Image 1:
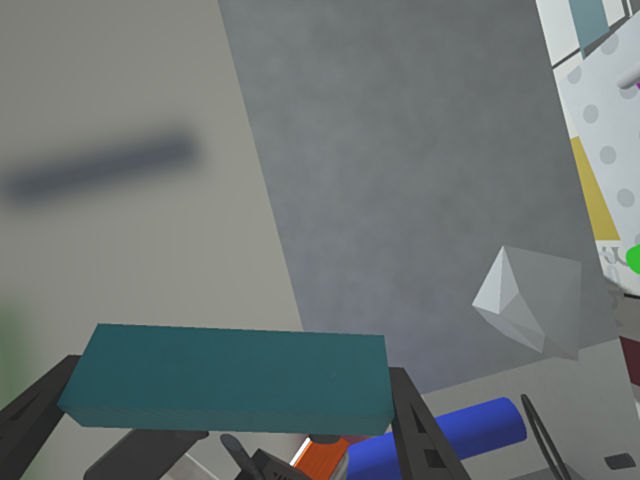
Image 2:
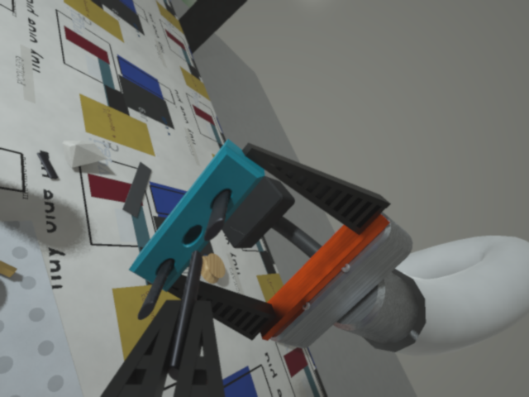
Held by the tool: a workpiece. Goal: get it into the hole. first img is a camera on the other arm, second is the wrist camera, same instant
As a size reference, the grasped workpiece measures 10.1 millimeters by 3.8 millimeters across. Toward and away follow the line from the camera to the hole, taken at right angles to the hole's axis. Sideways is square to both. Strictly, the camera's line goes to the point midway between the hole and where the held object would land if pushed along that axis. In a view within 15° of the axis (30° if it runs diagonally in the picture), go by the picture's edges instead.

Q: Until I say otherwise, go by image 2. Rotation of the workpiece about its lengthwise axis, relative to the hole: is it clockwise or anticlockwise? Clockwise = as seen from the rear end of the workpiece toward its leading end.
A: Anticlockwise

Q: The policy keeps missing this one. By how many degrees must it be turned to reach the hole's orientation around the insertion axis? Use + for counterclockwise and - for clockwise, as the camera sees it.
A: -35°

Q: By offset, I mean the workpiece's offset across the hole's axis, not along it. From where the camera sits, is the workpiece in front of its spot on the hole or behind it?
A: in front

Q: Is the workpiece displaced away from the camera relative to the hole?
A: No

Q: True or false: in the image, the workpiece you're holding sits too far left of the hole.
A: False

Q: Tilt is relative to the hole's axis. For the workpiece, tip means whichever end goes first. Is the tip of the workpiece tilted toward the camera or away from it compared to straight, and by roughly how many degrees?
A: Toward the camera, 21°

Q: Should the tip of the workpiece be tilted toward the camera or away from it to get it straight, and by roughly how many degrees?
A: Away from the camera, 21°
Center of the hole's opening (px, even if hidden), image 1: [253, 403]
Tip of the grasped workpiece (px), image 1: [230, 442]
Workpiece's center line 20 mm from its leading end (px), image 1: [252, 473]
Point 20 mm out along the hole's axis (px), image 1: [258, 429]
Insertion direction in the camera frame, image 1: [0.07, -0.71, -0.71]
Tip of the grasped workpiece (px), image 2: [197, 258]
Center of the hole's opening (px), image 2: [192, 235]
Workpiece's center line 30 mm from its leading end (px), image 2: [179, 354]
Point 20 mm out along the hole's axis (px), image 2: [182, 262]
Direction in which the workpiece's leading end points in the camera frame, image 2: [-0.01, -0.67, 0.74]
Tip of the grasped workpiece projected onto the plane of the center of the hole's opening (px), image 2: [207, 223]
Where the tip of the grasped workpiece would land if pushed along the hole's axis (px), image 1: [219, 409]

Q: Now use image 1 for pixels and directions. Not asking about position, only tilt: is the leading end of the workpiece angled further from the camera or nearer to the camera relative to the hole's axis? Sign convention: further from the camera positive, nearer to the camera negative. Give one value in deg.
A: 18

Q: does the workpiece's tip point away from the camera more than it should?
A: yes

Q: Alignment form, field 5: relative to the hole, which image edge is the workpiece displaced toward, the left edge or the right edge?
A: Left edge

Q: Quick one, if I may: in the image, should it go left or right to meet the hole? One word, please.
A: right
